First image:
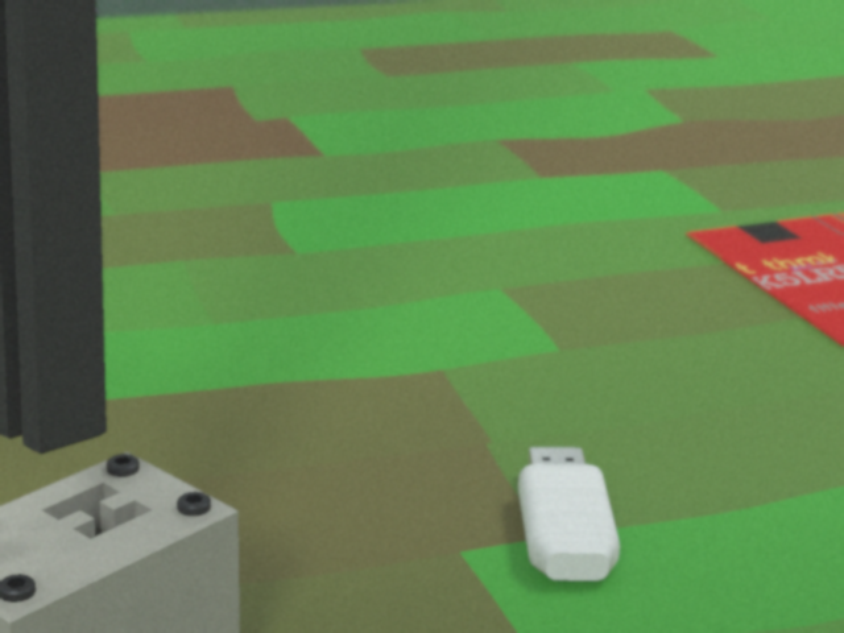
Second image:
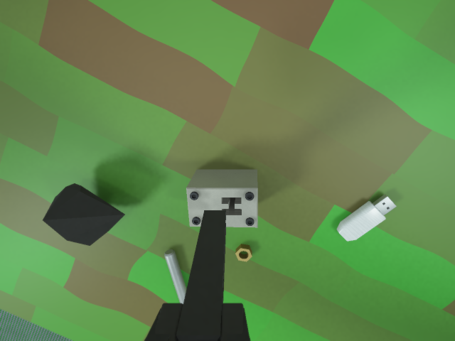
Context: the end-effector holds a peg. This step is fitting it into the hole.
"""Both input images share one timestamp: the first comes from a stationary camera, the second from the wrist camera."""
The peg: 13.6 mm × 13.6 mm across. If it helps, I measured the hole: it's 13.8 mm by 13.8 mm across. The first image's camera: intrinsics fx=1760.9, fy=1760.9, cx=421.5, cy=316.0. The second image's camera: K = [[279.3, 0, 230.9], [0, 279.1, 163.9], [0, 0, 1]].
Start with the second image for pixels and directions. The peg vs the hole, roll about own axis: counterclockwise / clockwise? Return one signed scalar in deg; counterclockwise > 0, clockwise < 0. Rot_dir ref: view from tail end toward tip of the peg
-2
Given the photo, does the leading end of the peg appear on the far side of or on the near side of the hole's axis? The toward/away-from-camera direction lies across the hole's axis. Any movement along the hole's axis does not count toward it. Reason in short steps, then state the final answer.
The second image: tip at (215, 219), hole at (231, 206)
The first image: tip at (49, 435), hole at (97, 510)
Let g be the gap along the axis, d the offset away from the second image's camera, and s the offset to the right in the second image
s ≈ -8.7 mm
In the second image it looks 9.8 mm out along the axis: 0.47 g + 0.88 d + 0.04 s = 9.8
In the first image it looks 13.2 mm out along the axis: 0.86 g - 0.46 d + 0.21 s = 13.2
Solving: g = 18.4 mm, d = 1.7 mm
So: Far side
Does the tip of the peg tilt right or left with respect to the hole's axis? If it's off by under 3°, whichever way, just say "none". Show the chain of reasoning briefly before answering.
Tip at (215, 219)
50 mm back along its center line: (209, 268)
If it were straight, that would be at (201, 274)
The difference has a component of 6.7 px right
At about 2.15 px/mm, that's 6.7 / 2.15 = 3.1 mm
Its tail end leans asin(3.1 / 50) = 4° that way, so its tip points left
So: Left
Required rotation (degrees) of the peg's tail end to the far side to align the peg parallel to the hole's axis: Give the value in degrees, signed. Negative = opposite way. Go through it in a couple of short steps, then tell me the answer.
Tip at (215, 219)
50 mm back along its center line: (209, 268)
If it were straight, that would be at (201, 274)
The difference has a component of 7.4 px to the near side
At about 1.74 px/mm, that's 7.4 / 1.74 = 4.3 mm
Its tail end leans asin(4.3 / 50) = 5° that way, so its tip points to the far side
So: +5
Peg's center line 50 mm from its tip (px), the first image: (39, 146)
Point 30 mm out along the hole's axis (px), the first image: (89, 357)
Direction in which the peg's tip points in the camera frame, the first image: [-0.03, 0.95, 0.31]
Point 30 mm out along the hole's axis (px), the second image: (227, 230)
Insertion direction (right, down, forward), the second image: [0.08, -0.33, 0.94]
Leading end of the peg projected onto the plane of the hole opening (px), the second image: (218, 206)
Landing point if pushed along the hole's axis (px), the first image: (55, 528)
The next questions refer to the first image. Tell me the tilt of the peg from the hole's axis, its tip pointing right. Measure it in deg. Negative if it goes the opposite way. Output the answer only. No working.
-1
